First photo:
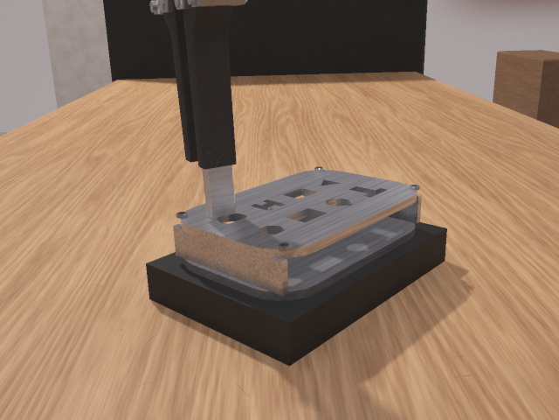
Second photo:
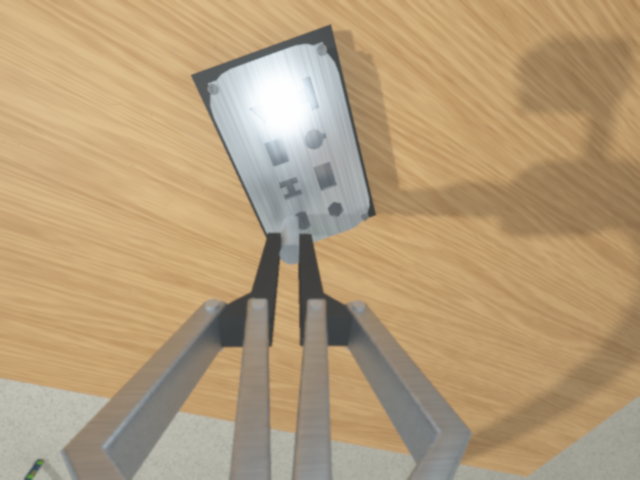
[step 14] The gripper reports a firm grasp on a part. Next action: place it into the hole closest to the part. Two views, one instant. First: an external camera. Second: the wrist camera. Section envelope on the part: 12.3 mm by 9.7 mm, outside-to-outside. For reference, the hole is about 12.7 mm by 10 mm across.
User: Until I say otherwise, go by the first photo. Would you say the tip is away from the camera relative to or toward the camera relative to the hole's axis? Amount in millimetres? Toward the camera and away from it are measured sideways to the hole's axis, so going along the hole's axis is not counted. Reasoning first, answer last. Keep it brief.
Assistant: The first photo: tip at x=221, y=213, hole at x=232, y=218
The second photo: tip at x=292, y=224, hole at x=302, y=220
Let g be the gap along the axis, d the offset away from the first photo's camera, and s the offset to the right in the first photo
s ≈ -4.4 mm
In the first photo it looks 2.2 mm out along the axis: 0.94 g + 0.33 d = 2.2
In the second photo it looks -6.9 mm across the axis (right is positive): -0.84 d + 0.55 s = -6.9
Solving: g = 0.5 mm, d = 5.3 mm
Answer: Away, 5.3 mm
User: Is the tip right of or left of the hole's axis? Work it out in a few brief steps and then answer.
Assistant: Tip at x=221, y=213, hole at x=232, y=218
Gap along the axis ≈ 0.4 mm
Pushed straight in, it lands at x=221, y=214
Its miss has a component of 10.6 px left
Scale that way ≈ 2.39 px/mm
Offset = 10.6 / 2.39 = 4.4 mm
Answer: Left
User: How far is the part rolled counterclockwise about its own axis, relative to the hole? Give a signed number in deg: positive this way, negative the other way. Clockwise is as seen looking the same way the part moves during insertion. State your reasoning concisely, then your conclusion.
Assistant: Across its tip, its midline runs from x=207, y=216 to x=234, y=211
Matched to the hole, that would run from x=210, y=217 to x=231, y=210
So it's rolled about 22° clockwise
Answer: -22
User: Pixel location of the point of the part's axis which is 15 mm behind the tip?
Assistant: x=218, y=179
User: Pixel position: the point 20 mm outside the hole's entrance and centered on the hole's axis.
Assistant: x=229, y=171
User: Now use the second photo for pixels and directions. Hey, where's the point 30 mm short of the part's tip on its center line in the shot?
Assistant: x=291, y=247
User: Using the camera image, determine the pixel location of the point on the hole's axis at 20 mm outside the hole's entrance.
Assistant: x=305, y=234
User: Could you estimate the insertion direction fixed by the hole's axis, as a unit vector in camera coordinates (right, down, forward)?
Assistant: [-0.13, -0.43, 0.89]
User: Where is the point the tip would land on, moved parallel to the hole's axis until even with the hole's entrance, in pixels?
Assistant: x=292, y=223
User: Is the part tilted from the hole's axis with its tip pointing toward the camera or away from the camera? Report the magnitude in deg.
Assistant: Toward, 1 degree
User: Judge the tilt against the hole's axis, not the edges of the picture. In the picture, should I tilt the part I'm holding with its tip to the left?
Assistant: Yes
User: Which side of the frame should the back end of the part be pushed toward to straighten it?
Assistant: Right
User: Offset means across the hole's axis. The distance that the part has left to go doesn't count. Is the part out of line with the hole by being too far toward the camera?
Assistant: No
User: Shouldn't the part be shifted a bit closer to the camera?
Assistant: Yes
